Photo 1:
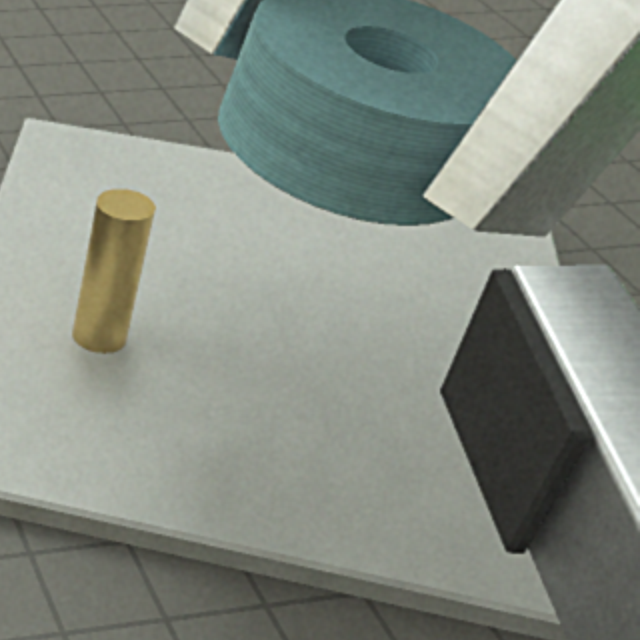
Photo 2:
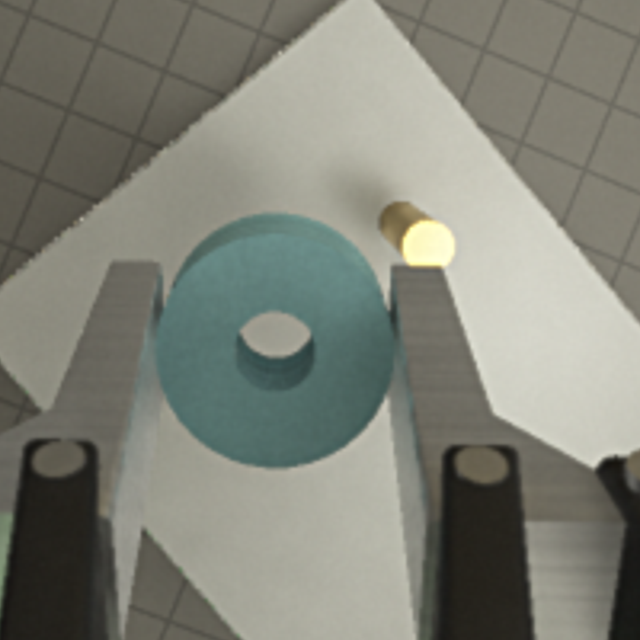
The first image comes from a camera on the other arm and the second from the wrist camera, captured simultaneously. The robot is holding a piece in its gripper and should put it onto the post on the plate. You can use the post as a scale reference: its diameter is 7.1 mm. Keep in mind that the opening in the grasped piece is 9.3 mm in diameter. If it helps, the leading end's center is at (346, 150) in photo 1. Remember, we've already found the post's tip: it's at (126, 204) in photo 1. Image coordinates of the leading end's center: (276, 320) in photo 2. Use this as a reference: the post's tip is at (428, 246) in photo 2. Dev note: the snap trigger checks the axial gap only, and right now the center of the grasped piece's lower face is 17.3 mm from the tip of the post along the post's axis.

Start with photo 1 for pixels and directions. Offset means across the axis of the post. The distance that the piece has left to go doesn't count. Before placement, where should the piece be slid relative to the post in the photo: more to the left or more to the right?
It should be slid more to the left.
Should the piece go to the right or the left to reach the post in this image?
The left
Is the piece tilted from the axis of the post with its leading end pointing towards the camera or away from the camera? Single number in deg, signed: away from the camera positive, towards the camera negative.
0
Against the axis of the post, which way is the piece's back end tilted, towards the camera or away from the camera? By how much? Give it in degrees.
0°
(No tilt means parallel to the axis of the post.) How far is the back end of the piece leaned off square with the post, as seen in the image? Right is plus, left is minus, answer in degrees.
6°
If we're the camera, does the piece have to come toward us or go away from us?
away from us
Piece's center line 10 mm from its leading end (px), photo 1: (384, 65)
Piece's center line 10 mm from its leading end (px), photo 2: (275, 346)
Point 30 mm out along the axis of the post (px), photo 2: (483, 294)
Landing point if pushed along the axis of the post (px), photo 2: (266, 290)
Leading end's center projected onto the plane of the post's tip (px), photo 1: (303, 284)
